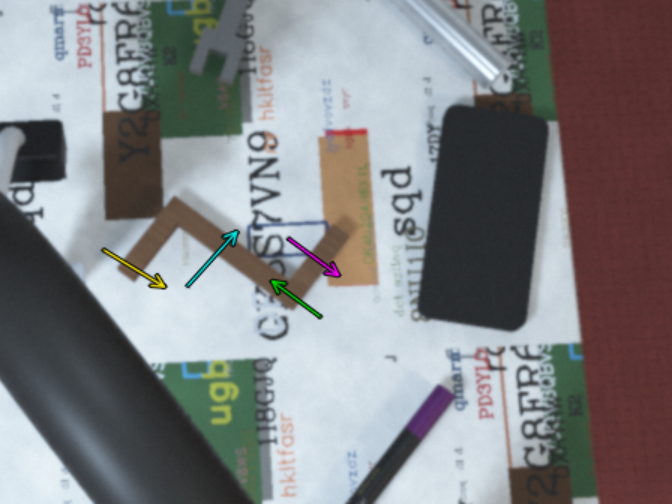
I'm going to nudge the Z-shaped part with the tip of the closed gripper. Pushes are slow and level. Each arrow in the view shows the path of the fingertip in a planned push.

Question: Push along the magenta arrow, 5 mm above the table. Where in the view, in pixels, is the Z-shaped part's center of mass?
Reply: (233, 253)

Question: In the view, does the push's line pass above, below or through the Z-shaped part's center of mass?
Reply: Above it

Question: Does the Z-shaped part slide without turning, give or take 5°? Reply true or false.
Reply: false
